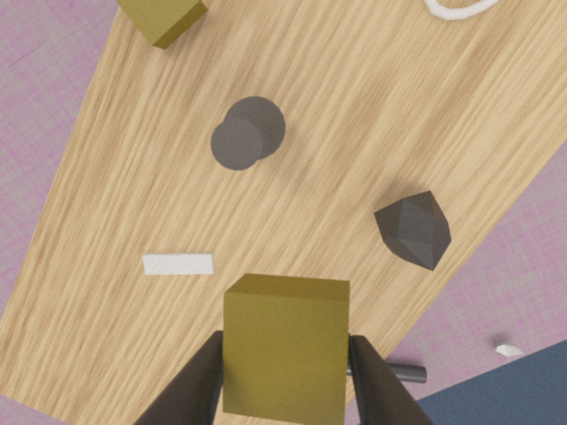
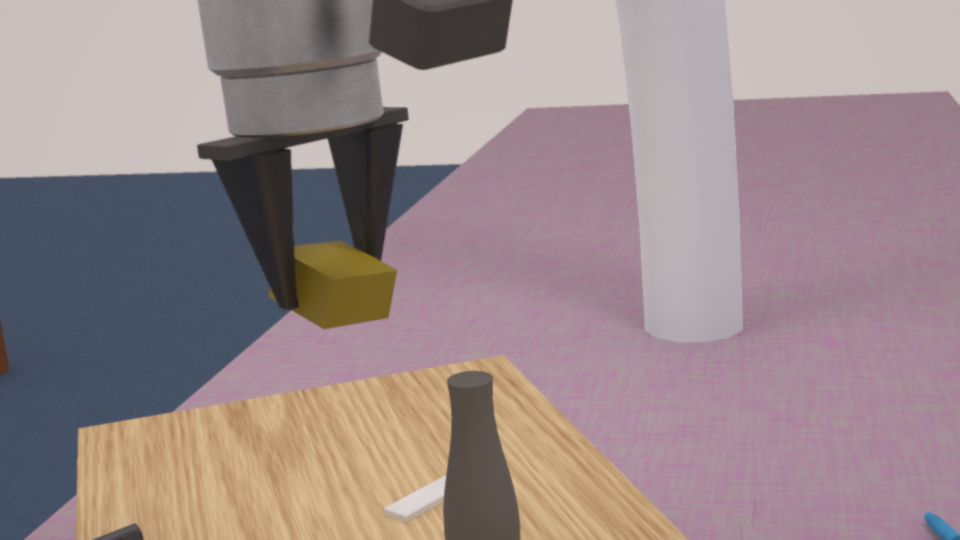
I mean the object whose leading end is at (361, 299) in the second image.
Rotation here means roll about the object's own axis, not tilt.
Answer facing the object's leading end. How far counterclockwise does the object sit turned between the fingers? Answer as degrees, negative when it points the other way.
-9
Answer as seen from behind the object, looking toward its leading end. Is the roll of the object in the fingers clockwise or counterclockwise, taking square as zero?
counterclockwise
